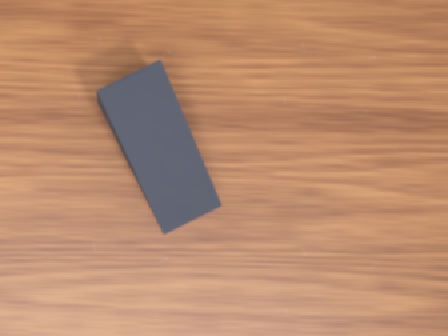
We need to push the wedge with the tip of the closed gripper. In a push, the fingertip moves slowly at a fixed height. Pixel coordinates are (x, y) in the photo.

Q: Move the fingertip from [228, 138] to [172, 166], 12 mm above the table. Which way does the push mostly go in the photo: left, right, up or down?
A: left

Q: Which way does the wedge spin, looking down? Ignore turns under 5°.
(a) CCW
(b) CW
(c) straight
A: b
